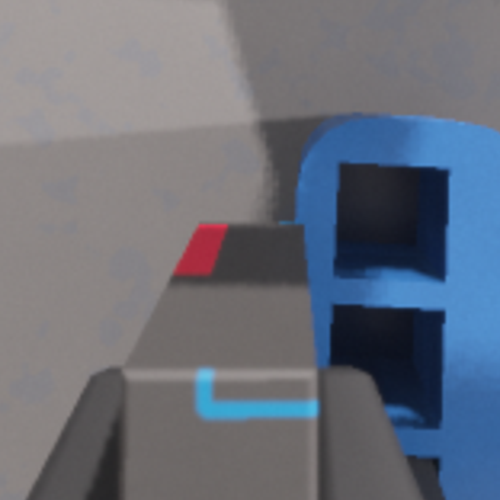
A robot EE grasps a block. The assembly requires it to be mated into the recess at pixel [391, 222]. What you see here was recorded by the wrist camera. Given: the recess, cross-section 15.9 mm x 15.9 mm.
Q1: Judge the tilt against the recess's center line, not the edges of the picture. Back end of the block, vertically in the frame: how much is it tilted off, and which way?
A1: 2°, down
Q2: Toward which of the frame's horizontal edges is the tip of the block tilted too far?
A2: Toward the top edge
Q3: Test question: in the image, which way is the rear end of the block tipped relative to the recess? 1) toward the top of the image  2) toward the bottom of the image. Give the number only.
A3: 2
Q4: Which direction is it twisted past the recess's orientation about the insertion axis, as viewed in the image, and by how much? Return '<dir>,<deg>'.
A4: counterclockwise,3
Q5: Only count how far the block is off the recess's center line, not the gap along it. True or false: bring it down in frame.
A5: False
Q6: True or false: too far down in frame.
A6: True
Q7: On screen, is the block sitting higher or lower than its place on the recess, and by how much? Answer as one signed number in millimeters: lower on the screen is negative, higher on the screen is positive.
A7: -6 mm
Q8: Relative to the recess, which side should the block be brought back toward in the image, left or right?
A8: Right
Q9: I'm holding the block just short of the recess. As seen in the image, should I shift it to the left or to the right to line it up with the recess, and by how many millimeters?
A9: To the right, 20 mm
